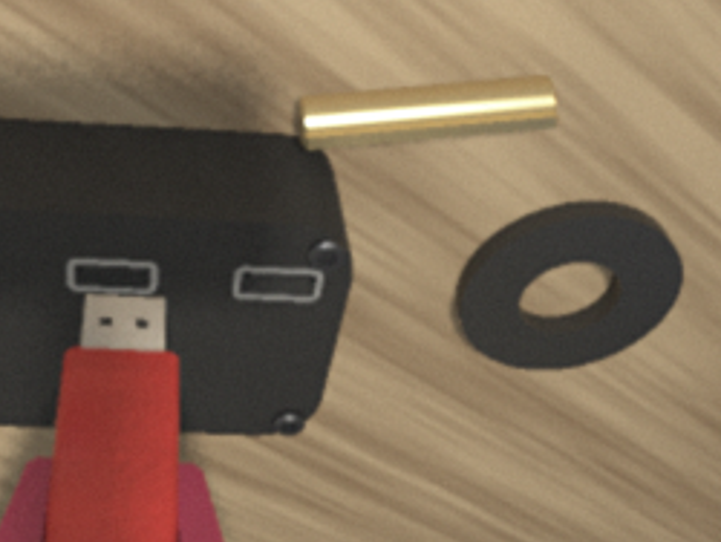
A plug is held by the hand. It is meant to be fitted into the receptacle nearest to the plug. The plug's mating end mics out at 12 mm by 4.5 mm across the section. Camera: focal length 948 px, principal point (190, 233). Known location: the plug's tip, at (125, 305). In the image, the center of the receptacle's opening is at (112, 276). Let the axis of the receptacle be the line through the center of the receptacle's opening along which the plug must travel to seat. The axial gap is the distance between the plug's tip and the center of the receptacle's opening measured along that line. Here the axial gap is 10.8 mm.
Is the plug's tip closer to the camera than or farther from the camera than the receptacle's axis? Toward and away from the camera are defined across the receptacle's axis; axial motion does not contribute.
Closer
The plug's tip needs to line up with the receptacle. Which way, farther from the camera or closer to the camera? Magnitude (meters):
Farther, 0.0043 m
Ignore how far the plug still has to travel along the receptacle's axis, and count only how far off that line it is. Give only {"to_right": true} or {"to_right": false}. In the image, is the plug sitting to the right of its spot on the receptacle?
{"to_right": true}
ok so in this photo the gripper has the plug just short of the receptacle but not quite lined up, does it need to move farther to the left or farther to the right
farther to the left
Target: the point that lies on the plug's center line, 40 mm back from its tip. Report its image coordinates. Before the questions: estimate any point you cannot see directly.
(111, 540)
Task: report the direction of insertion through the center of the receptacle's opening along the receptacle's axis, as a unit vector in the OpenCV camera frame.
[-0.01, -0.65, 0.76]
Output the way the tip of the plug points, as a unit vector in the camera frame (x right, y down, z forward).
[-0.01, -0.65, 0.76]
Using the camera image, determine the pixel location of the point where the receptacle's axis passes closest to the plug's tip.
(108, 324)
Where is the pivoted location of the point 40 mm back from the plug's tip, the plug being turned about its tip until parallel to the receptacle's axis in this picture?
(111, 540)
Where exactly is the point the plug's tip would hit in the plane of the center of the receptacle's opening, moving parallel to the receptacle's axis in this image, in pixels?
(128, 258)
